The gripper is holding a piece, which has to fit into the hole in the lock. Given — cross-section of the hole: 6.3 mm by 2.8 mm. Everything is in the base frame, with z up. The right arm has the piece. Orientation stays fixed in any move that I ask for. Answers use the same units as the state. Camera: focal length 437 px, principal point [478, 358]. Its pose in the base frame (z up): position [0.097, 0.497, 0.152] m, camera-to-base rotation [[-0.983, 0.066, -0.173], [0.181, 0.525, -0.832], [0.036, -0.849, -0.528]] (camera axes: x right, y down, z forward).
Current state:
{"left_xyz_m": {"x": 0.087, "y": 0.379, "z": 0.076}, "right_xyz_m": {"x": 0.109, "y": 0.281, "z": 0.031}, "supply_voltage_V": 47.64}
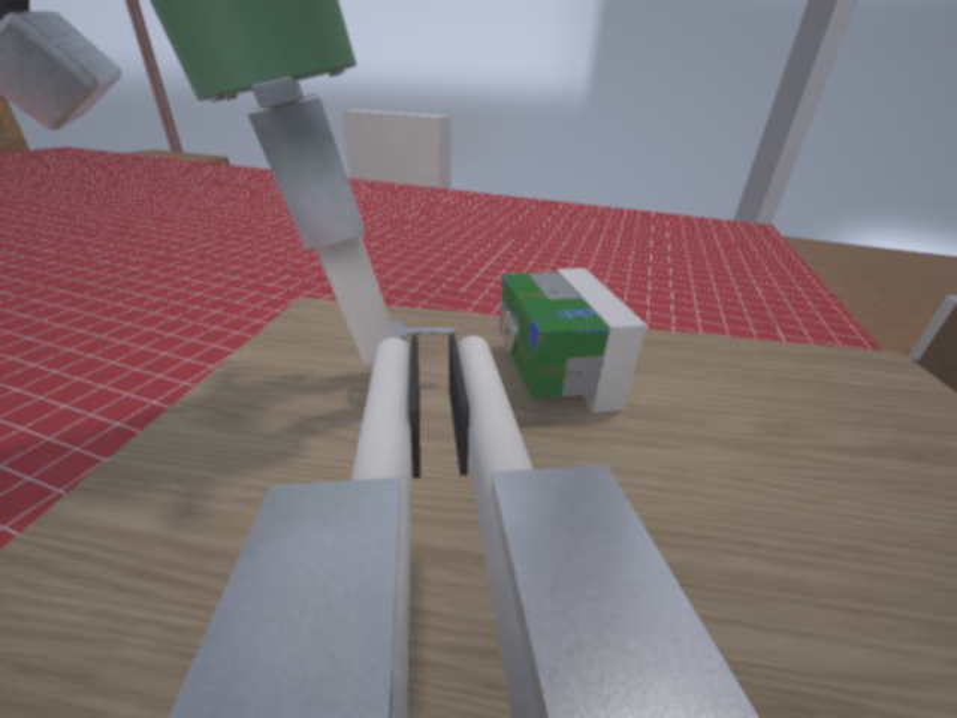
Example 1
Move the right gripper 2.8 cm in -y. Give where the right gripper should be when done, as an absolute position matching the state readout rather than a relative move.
{"x": 0.109, "y": 0.253, "z": 0.031}
